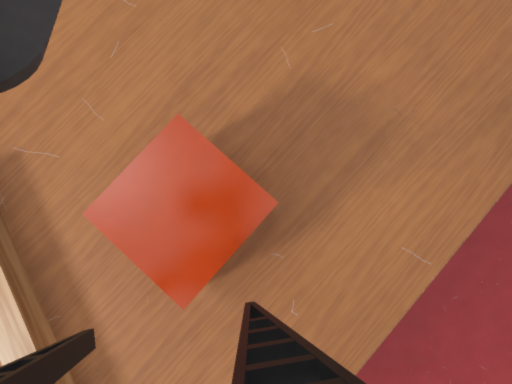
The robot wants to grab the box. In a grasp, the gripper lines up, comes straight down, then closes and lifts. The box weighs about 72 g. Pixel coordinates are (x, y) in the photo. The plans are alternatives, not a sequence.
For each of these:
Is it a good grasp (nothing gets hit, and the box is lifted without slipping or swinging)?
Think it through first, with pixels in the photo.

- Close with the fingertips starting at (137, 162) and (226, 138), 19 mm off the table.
Way in: clear.
The fingers overlap it by 38 mm from their tips.
They meet a corner or a slope.
That's too steep for friction to hold.
Answer: No.

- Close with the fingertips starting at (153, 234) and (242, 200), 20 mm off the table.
Way in: a finger hits the box at (248, 198).
Answer: No.
